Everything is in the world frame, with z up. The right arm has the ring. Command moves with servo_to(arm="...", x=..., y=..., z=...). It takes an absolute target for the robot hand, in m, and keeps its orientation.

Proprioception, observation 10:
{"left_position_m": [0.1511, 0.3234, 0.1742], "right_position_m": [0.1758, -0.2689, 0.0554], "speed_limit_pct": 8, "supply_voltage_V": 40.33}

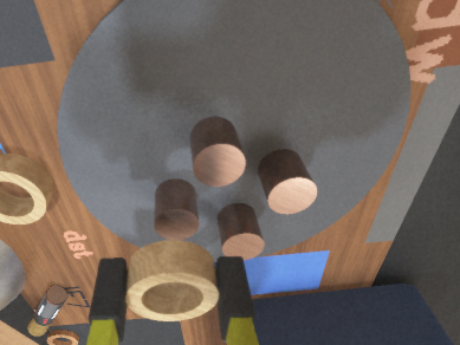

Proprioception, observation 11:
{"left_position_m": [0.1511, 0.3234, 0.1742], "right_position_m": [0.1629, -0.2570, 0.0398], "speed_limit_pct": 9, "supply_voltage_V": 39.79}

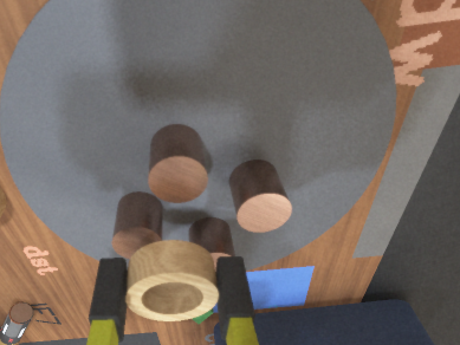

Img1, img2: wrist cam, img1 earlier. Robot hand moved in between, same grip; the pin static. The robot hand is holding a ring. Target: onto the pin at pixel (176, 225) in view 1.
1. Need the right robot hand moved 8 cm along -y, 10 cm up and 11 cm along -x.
servo_to(arm="right", x=0.0529, y=-0.3370, z=0.1398)

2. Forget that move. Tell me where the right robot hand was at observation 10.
[0.1758, -0.2689, 0.0554]
